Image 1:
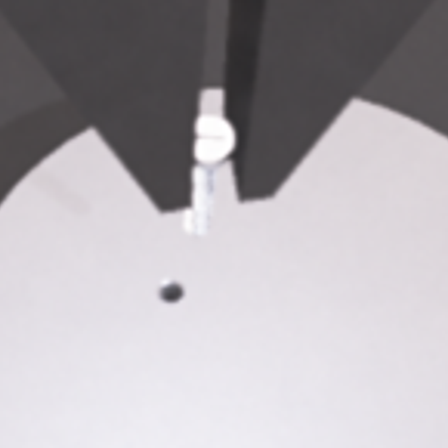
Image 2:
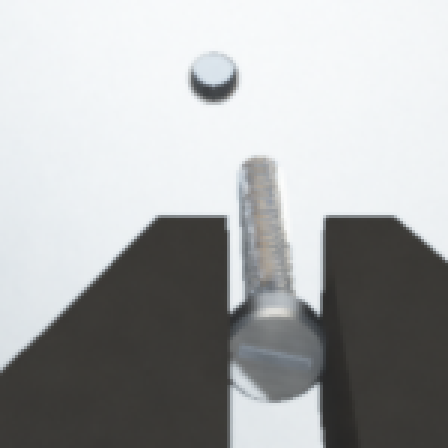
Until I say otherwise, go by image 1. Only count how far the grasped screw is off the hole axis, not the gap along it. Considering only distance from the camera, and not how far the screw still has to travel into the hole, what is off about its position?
It is too close to the camera

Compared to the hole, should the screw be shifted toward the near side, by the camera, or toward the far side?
Toward the far side, 4.3 mm.

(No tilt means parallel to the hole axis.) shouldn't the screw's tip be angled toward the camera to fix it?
yes

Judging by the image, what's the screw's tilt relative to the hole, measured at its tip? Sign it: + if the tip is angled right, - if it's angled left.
-3°

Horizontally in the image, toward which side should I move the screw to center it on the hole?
The left.
